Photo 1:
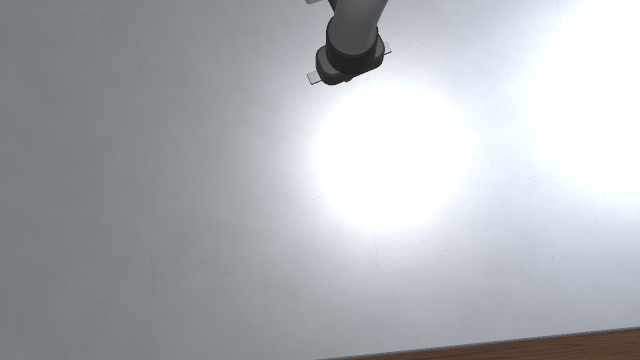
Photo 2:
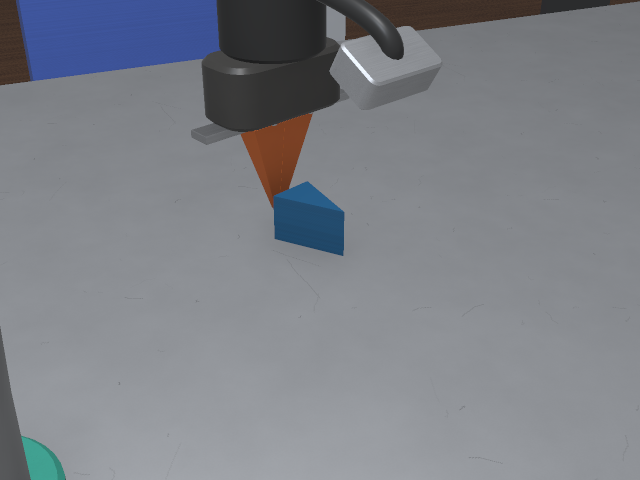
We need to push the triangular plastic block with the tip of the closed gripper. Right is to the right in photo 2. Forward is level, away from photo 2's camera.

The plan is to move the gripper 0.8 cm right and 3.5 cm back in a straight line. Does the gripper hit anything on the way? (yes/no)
yes
